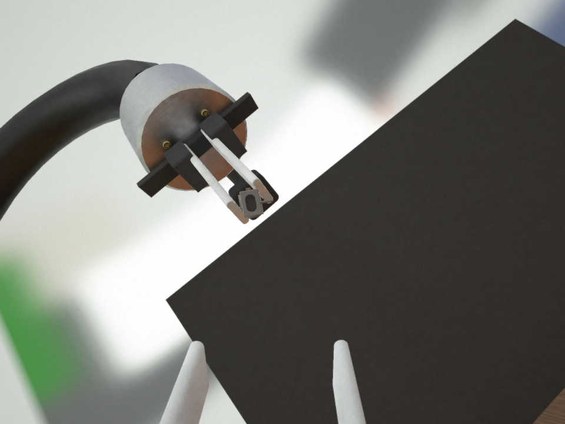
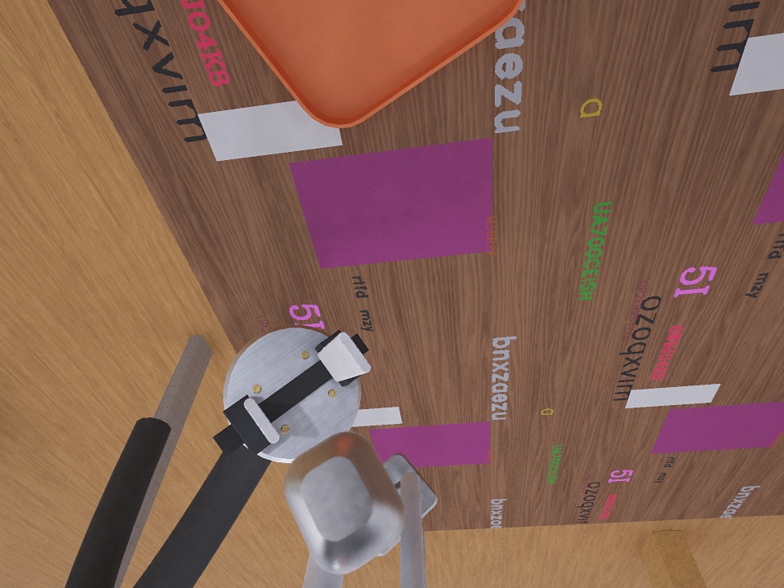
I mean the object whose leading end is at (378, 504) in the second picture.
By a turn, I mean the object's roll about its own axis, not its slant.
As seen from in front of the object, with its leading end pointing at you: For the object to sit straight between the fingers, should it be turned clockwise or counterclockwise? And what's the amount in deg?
counterclockwise, 30.5 degrees
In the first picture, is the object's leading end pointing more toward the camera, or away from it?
toward
